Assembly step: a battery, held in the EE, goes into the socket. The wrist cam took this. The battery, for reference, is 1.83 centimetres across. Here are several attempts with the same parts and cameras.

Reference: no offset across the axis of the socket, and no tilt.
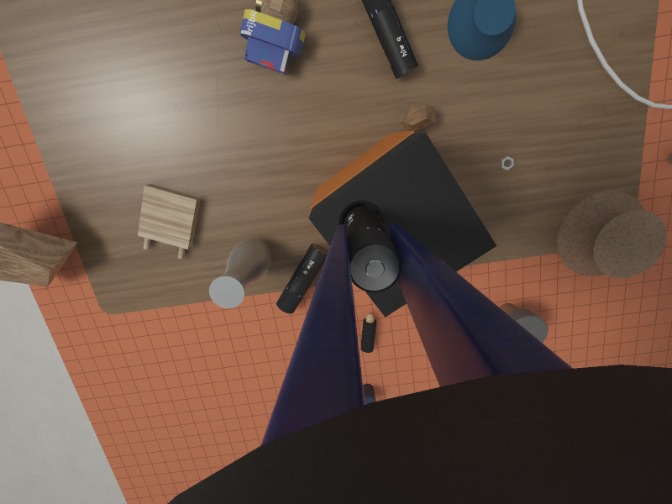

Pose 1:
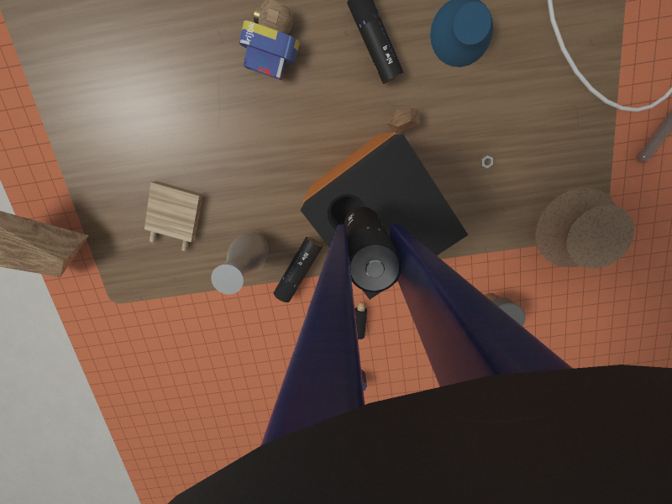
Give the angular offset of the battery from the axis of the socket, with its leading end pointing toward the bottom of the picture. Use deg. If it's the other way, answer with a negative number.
0.0

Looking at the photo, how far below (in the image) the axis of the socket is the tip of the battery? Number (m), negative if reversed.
-0.0003
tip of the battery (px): (361, 224)

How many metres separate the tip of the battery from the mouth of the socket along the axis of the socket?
Hard to tell when looking along the axis: about 0.0210 to 0.0430 m. A side view would help.

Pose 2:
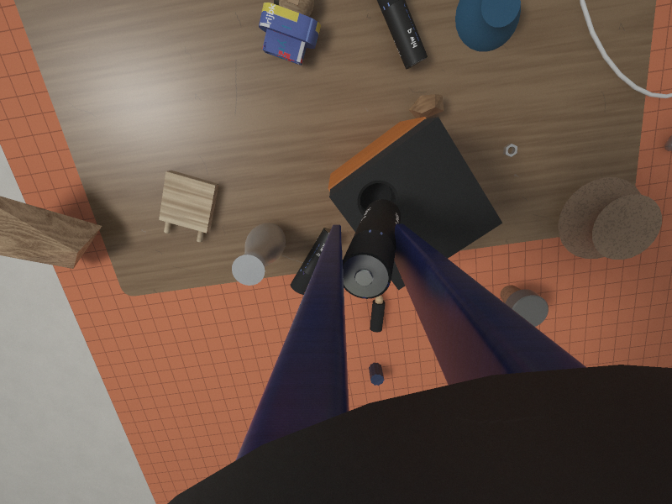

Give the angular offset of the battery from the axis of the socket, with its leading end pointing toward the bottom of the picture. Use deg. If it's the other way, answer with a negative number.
-6.0

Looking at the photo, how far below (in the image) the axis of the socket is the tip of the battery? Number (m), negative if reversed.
0.0036
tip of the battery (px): (382, 216)

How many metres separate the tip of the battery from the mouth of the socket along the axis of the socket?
Hard to tell when looking along the axis: about 0.0170 to 0.0390 m. A side view would help.
